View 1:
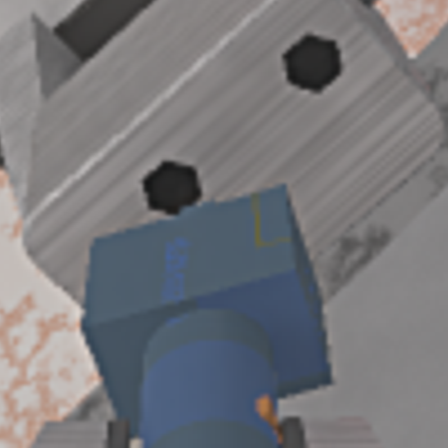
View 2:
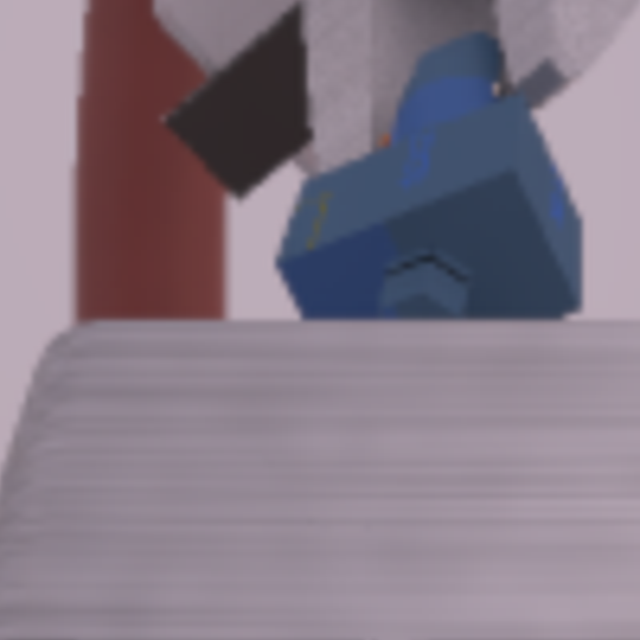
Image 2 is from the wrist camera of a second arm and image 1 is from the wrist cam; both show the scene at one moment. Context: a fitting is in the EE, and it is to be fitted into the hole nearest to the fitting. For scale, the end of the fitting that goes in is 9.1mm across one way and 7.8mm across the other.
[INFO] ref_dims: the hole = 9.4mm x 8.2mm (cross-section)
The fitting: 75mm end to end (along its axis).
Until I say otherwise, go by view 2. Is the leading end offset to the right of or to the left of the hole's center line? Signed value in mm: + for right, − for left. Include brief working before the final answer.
Leading end at (418, 334), hole at (476, 442)
Gap along the axis ≈ 21.9 mm
Pushed straight in, it lands at (421, 444)
Its miss has a component of 55.2 px left
Scale that way ≈ 11.97 px/mm
Offset = 55.2 / 11.97 = 4.6 mm
Answer: -4.6

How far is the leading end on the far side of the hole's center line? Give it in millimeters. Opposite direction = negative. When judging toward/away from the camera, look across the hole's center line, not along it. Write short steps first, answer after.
View 2: leading end at (418, 334), hole at (476, 442)
View 1: leading end at (206, 227), hole at (172, 188)
Let g be the gap along the axis, d the offset away from view 2's camera, and s the offset to the right in view 2
s ≈ -4.6 mm
In view 2 it looks 10.2 mm out along the axis: 0.46 g - 0.89 d - 0.02 s = 10.2
In view 1 it looks 5.8 mm out along the axis: 0.37 g + 0.77 d + 0.51 s = 5.8
Solving: g = 22.0 mm, d = 0.0 mm
Answer: 0.0

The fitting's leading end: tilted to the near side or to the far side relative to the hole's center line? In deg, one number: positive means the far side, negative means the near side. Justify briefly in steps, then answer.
Leading end at (418, 334)
50 mm back along its center line: (452, 148)
If it were straight, that would be at (414, 146)
The difference has a component of 2.9 px to the far side
At about 8.37 px/mm, that's 2.9 / 8.37 = 0.3 mm
Its rear end leans asin(0.3 / 50) = 0° that way
Answer: 0

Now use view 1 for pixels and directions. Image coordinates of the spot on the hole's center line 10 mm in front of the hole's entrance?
(175, 214)

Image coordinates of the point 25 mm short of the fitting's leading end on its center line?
(207, 320)

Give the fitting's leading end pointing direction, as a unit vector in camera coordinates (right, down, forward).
[0.01, -0.34, 0.94]

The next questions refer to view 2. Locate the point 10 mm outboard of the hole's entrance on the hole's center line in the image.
(472, 389)

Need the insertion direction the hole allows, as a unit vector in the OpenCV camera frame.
[0.00, 0.33, -0.94]

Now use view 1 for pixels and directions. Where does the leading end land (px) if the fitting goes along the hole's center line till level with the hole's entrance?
(196, 169)

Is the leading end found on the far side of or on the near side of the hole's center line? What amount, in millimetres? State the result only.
2.4 mm to the near side

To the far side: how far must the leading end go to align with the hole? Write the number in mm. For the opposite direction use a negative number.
+2.4

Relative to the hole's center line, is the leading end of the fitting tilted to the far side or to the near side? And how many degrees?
3 degrees to the near side

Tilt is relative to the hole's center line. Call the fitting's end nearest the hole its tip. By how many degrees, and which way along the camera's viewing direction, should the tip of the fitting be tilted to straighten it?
3° away from the camera
